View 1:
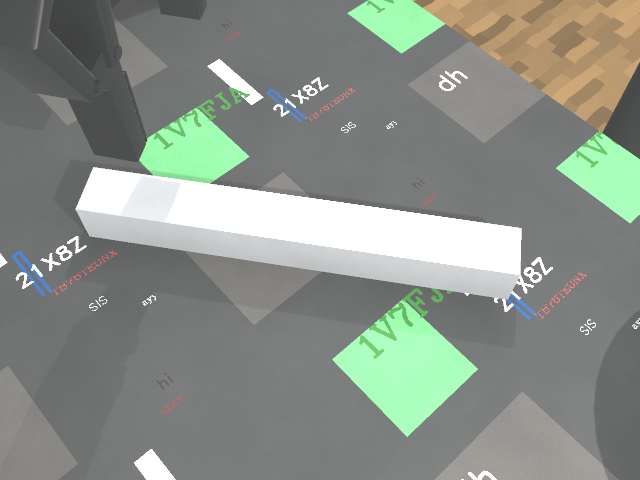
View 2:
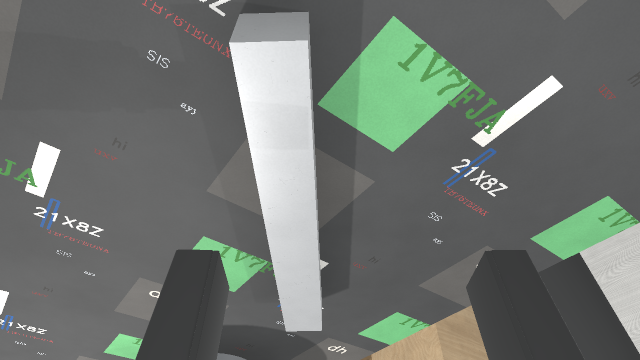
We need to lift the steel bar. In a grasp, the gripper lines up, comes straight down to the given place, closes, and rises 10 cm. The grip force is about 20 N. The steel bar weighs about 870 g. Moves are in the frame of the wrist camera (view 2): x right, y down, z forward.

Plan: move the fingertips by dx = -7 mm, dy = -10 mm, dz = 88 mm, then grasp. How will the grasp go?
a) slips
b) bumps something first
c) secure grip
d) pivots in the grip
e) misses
c

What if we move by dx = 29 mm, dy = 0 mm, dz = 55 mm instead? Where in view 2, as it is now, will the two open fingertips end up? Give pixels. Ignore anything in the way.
[328, 238] and [490, 238]

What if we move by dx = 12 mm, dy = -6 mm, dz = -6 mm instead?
[267, 249] and [531, 250]

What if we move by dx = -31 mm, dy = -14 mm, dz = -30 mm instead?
[22, 232] and [375, 233]

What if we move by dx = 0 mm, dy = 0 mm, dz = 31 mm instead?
[245, 248] and [437, 248]

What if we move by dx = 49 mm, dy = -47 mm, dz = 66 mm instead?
[375, 127] and [526, 128]

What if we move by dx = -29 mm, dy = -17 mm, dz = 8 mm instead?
[131, 203] and [364, 204]

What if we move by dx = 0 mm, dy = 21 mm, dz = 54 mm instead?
[257, 290] and [421, 290]

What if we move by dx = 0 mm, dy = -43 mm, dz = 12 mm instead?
[234, 115] and [458, 116]
